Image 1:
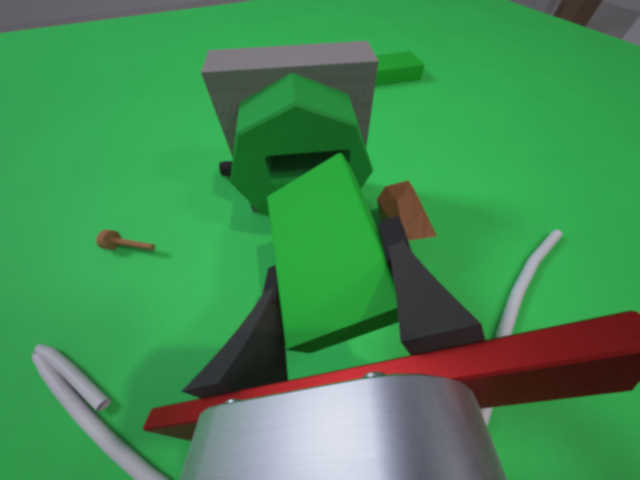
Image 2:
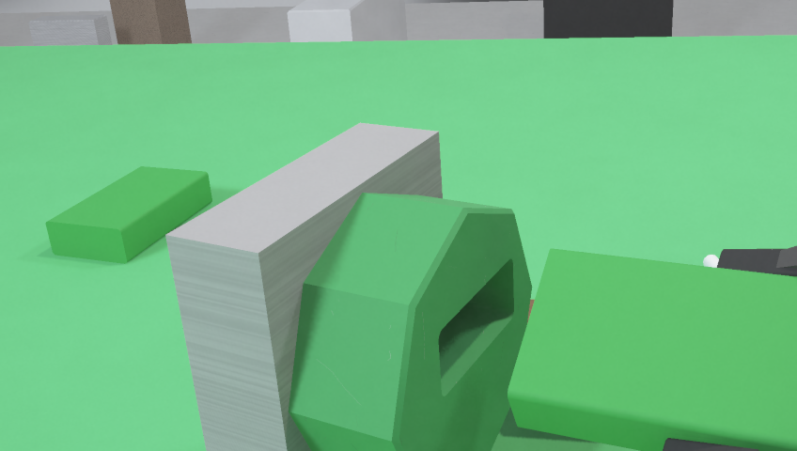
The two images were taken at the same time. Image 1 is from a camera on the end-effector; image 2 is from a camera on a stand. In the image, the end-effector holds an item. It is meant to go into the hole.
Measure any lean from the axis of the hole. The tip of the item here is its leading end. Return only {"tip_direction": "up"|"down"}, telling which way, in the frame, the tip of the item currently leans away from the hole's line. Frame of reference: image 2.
{"tip_direction": "down"}
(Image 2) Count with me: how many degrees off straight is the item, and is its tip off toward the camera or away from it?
5 degrees, toward the camera.
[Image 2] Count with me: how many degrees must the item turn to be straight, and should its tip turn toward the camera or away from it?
5 degrees, away from the camera.
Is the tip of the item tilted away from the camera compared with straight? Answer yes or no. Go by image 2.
no
